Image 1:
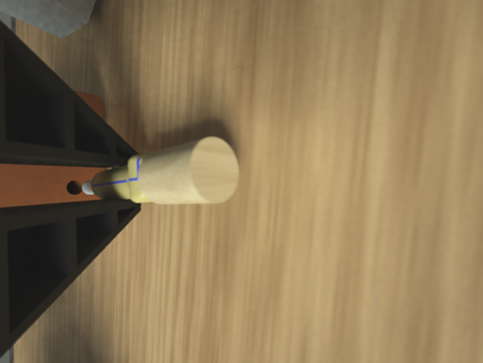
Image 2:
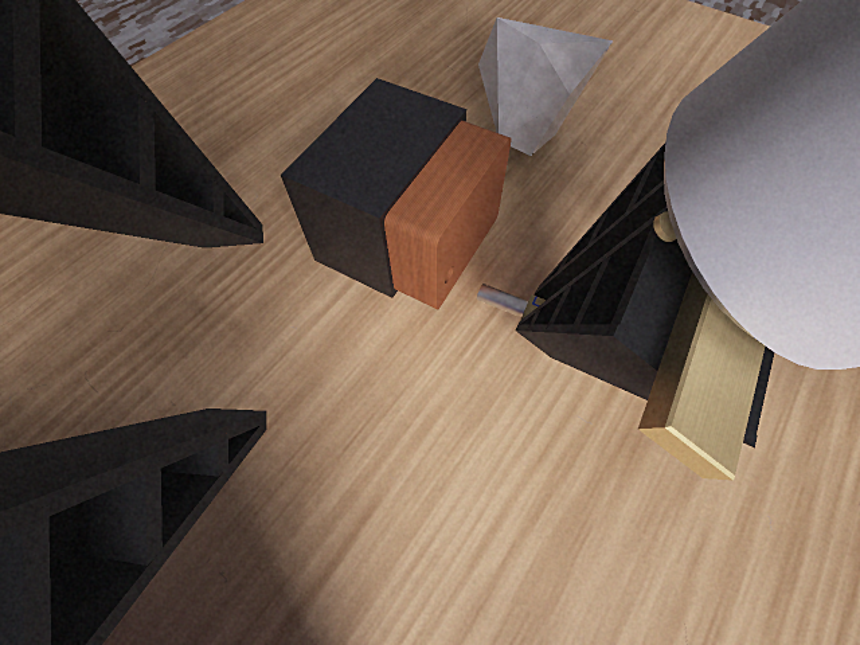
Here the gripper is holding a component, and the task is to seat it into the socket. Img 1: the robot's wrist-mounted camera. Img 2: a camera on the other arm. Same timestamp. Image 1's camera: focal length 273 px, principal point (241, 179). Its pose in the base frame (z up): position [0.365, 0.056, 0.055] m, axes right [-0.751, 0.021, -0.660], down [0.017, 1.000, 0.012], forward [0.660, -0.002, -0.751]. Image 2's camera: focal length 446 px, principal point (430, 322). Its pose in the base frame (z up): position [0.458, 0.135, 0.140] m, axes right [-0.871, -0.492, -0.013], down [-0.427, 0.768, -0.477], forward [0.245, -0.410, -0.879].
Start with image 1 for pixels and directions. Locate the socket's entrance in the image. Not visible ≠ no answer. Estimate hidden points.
(74, 187)
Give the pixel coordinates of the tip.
(89, 187)
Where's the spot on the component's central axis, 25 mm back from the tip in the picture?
(117, 183)
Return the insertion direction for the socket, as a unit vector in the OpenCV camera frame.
[-0.75, 0.02, 0.66]
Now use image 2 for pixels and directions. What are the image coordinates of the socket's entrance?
(449, 274)
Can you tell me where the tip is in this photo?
(480, 291)
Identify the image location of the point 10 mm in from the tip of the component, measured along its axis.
(507, 302)
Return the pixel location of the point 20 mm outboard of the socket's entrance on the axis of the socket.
(502, 299)
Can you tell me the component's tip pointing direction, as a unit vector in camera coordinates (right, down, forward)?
[-0.90, -0.39, 0.22]
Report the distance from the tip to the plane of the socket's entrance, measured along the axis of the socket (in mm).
12
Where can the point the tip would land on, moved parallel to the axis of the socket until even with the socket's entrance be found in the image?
(449, 277)
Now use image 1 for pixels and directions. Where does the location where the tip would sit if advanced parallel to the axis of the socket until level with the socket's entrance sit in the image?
(79, 187)
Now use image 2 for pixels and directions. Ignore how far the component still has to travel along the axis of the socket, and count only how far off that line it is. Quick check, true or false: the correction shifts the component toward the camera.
True
